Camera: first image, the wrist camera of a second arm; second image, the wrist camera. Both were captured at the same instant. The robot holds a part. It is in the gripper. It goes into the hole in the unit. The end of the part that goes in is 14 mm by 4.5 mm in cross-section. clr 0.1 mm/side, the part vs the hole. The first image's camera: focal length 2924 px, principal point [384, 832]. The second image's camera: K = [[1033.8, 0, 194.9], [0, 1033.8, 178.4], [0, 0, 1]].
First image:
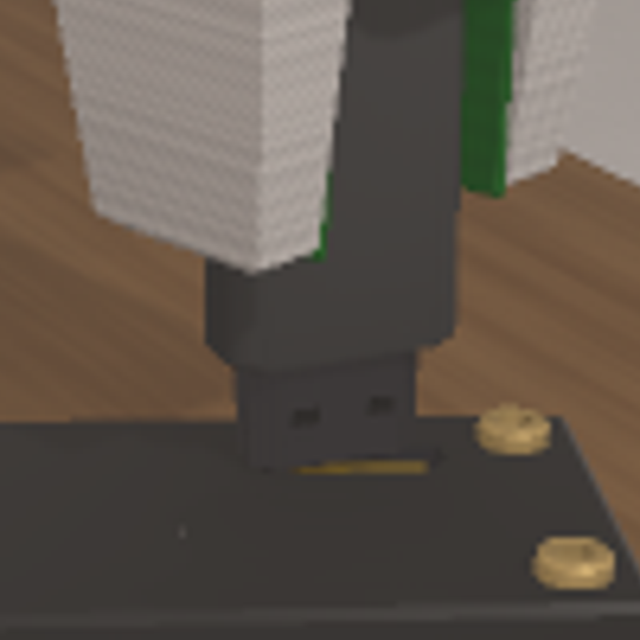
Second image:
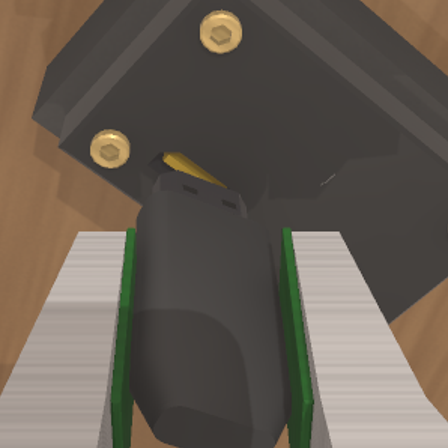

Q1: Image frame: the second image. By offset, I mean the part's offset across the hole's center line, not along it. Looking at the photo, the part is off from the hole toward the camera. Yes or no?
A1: No
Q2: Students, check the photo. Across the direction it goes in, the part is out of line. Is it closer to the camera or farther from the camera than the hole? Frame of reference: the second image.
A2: Farther
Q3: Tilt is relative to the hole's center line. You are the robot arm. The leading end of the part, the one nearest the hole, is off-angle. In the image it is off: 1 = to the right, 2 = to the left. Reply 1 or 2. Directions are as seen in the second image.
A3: 2
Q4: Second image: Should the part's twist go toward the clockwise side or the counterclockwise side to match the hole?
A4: clockwise
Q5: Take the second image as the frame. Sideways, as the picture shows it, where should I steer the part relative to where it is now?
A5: Further left
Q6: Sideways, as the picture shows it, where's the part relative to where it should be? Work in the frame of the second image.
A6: Too far right
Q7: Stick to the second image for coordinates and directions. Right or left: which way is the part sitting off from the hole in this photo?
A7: right
